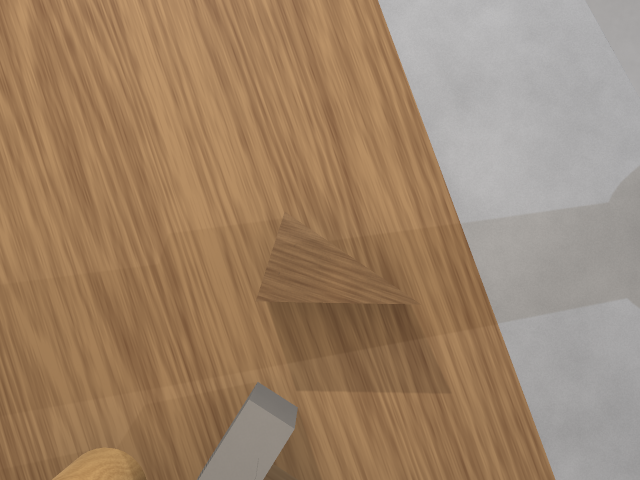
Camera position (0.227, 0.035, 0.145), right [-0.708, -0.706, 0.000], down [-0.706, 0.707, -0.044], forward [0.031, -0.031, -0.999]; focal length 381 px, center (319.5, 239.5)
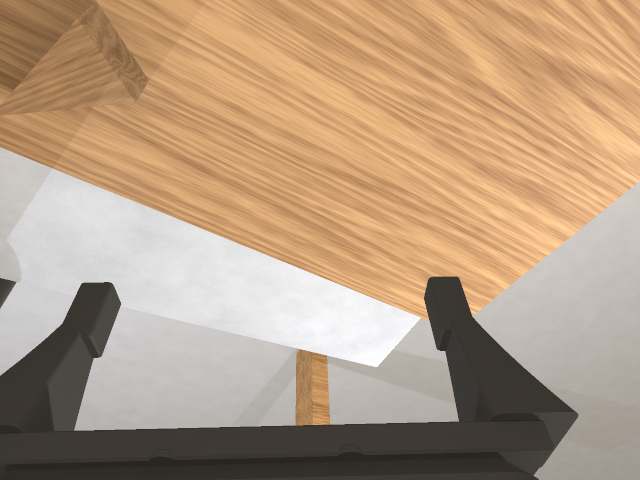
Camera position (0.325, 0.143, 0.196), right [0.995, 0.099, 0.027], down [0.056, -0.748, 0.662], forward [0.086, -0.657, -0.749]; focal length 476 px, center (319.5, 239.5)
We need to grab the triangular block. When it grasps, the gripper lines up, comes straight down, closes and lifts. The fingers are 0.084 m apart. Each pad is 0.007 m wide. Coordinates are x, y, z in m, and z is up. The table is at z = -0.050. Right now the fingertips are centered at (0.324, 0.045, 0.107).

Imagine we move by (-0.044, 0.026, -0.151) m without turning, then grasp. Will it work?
No

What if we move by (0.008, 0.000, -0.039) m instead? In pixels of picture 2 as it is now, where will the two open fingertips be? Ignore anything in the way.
(176, 207) and (425, 203)

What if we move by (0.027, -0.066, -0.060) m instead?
(242, 295) and (423, 292)

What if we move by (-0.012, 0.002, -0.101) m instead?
(157, 111) and (354, 109)

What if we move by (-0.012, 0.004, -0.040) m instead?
(112, 192) and (368, 189)

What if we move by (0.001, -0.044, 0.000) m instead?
(146, 382) and (397, 376)

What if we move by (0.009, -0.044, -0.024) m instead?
(183, 326) and (408, 322)

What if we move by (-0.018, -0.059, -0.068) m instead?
(144, 267) and (328, 264)

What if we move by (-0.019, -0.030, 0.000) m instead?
(73, 356) and (343, 350)
